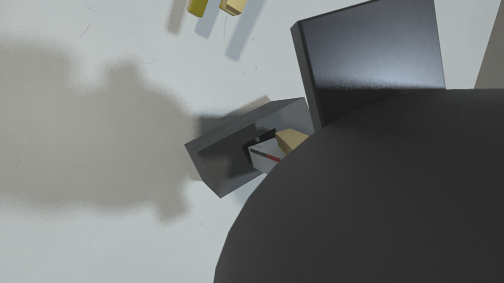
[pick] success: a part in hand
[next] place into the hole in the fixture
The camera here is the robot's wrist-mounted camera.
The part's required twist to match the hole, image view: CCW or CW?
CCW
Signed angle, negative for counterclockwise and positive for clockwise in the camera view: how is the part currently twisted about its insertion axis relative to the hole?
7.9°
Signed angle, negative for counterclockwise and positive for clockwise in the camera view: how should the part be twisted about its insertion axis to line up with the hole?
-7.9°
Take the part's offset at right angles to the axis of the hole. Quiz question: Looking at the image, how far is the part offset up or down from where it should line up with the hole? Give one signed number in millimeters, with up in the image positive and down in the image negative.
-2.0 mm
